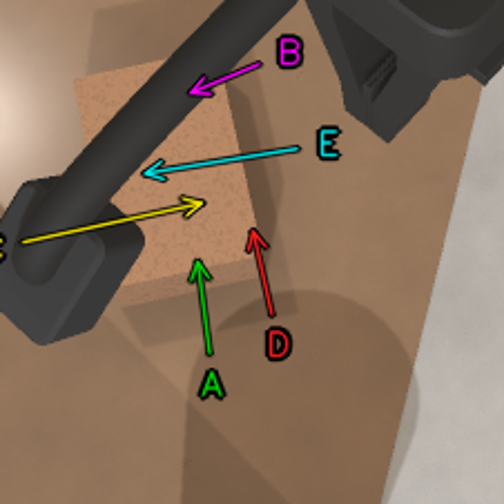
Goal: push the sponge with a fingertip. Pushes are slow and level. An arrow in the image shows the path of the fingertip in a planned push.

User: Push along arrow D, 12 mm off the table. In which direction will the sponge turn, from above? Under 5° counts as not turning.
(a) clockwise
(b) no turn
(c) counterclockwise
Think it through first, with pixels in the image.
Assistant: The push goes from (271, 314) to (253, 231).
In the image, it goes mostly up.
The center of mass is at (169, 176).
The push's line passes right of the center of mass.
Pushing up, right of the center of mass, turns it counterclockwise.
Answer: c
